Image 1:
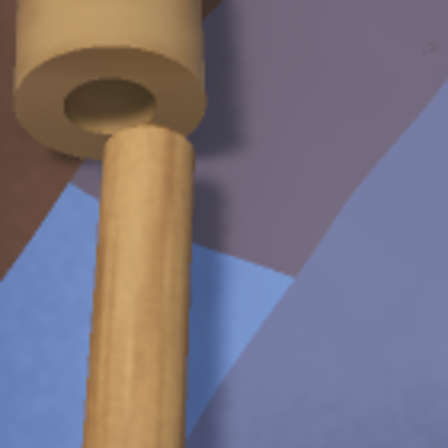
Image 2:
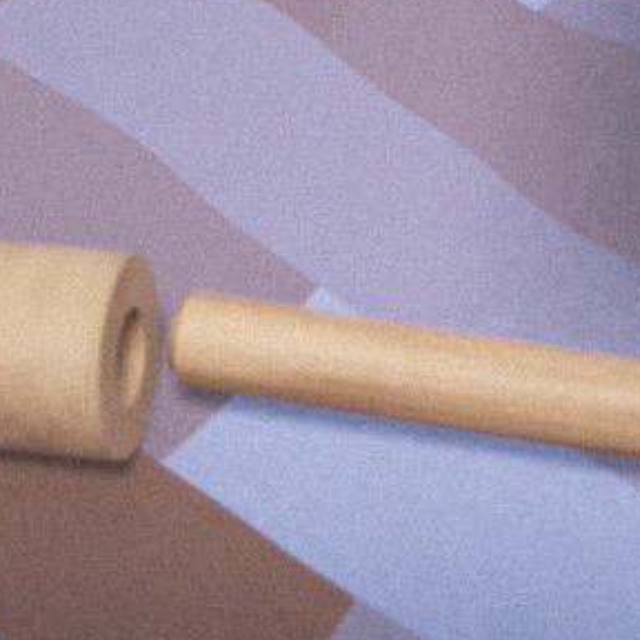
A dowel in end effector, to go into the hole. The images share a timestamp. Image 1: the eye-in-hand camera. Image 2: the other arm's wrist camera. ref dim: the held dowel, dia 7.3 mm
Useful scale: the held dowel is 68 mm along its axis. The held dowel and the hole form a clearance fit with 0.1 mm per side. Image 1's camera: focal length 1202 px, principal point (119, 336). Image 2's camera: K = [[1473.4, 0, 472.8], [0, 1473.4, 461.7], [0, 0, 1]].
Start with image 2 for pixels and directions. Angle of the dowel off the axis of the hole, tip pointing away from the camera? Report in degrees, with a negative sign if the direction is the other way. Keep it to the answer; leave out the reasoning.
2
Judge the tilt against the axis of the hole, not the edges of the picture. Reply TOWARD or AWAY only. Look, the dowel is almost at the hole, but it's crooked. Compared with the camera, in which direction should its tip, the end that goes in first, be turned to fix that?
TOWARD
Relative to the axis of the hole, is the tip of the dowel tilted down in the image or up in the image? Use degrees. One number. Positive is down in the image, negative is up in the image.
-3
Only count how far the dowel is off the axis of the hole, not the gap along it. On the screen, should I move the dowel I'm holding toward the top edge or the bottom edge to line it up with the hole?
bottom
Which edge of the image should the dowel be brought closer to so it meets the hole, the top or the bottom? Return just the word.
bottom
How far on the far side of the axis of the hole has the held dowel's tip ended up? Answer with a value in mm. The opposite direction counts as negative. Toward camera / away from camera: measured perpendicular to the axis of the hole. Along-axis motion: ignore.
2.7
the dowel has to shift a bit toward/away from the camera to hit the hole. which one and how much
toward, 2.7 mm
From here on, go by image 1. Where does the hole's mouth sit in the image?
(110, 107)
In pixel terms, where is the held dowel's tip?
(149, 142)
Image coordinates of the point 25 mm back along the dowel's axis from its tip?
(133, 437)
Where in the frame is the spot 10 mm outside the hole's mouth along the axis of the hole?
(111, 215)
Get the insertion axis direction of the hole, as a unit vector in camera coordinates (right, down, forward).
[-0.01, -0.91, 0.42]
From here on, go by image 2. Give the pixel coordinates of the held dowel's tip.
(177, 335)
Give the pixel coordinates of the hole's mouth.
(130, 357)
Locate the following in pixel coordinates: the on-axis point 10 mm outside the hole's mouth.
(264, 371)
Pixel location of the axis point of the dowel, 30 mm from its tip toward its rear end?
(570, 398)
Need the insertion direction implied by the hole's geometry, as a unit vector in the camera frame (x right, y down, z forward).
[-0.99, -0.10, 0.04]
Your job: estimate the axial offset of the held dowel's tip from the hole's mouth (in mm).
2.7 mm
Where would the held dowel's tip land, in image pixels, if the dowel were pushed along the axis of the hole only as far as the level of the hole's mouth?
(142, 332)
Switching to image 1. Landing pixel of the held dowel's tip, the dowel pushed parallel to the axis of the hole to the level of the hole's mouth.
(149, 114)
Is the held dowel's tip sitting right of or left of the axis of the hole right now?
Right
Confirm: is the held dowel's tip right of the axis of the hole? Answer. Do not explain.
Yes
